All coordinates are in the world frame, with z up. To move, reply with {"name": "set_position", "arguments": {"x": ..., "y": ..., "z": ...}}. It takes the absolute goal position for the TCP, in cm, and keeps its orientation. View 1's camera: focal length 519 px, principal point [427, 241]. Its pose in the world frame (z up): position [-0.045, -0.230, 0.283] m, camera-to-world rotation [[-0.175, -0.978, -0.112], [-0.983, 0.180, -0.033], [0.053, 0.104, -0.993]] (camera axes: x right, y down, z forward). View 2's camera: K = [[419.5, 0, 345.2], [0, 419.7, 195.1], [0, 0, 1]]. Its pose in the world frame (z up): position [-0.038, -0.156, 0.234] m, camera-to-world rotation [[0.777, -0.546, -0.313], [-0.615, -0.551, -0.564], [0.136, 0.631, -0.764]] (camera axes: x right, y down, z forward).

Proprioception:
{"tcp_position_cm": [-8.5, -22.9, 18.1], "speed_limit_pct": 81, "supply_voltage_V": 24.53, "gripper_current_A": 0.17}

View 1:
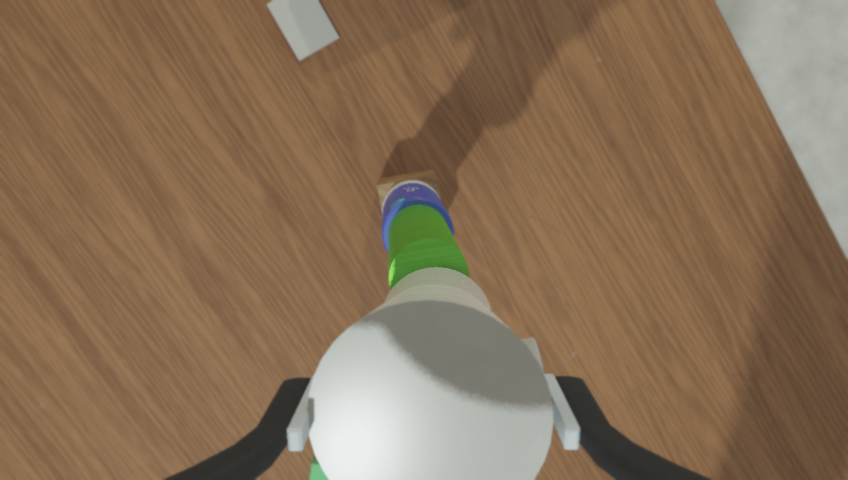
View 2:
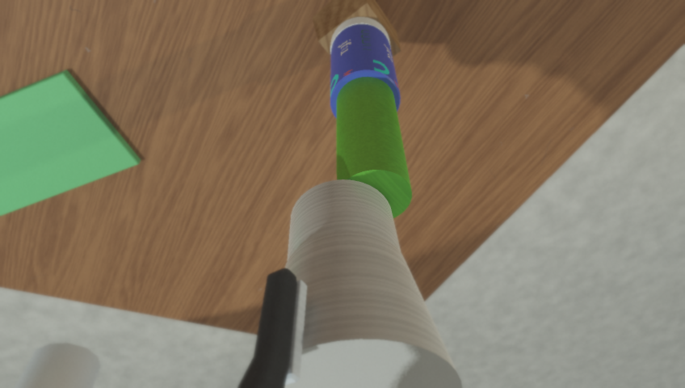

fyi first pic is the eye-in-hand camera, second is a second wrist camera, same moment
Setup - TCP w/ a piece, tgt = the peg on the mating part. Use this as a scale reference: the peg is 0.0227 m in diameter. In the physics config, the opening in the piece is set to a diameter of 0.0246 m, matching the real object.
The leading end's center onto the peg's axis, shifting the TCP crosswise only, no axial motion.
{"name": "set_position", "arguments": {"x": -7.3, "y": -22.9, "z": 18.3}}
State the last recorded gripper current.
0.17 A
